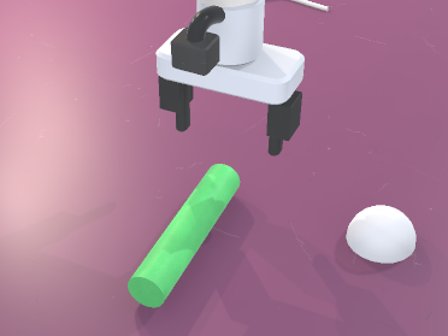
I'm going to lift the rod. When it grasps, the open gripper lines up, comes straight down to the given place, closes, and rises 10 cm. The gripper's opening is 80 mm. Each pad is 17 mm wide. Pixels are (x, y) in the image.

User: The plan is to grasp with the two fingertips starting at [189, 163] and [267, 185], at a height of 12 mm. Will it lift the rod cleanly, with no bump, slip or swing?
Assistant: No.
